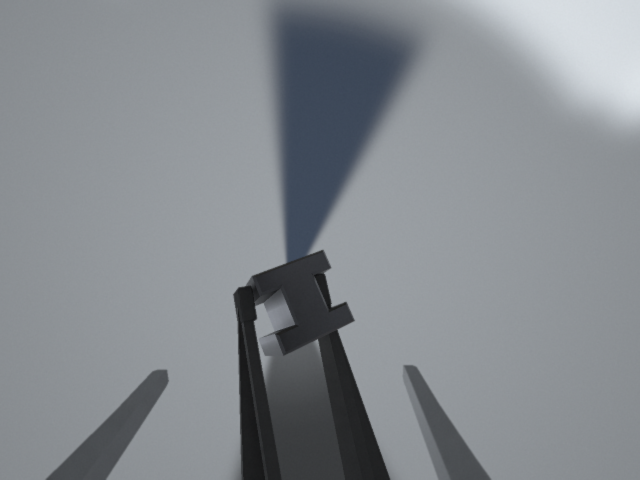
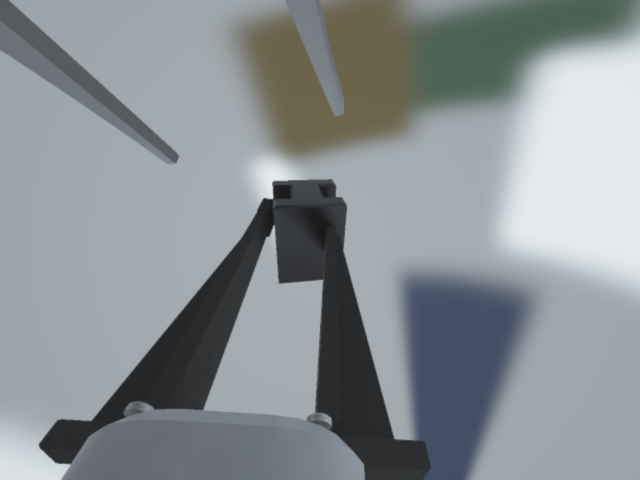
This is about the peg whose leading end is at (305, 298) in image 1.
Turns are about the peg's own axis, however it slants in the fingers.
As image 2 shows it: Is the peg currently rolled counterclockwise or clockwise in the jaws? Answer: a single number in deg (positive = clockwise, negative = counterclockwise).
-12
